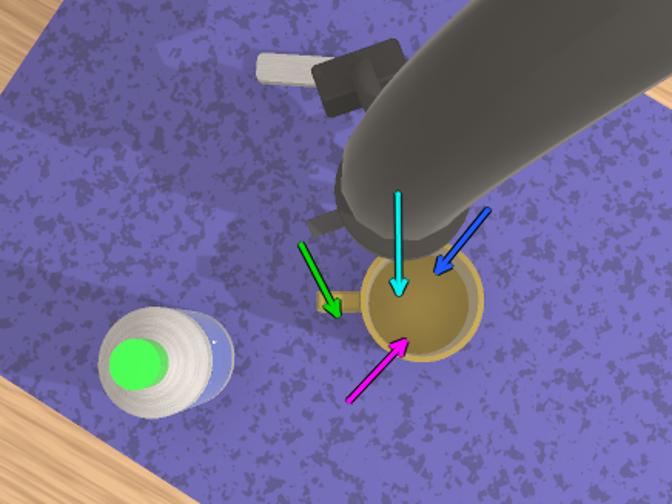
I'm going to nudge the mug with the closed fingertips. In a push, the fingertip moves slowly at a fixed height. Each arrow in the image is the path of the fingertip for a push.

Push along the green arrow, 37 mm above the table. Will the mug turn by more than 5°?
Yes.
